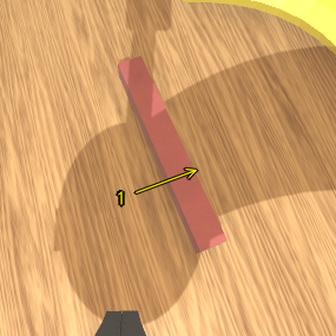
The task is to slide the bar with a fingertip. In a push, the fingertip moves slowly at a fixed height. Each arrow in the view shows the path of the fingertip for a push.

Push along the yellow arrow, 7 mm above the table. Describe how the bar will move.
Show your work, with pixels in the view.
The push goes from (135, 192) to (195, 170).
In the view, it goes mostly right.
The center of mass is at (167, 149).
The push's line passes below the center of mass.
Pushing right, below the center of mass, turns it counterclockwise.
Answer: It slides, and turns counterclockwise by about 20° (seen from above).
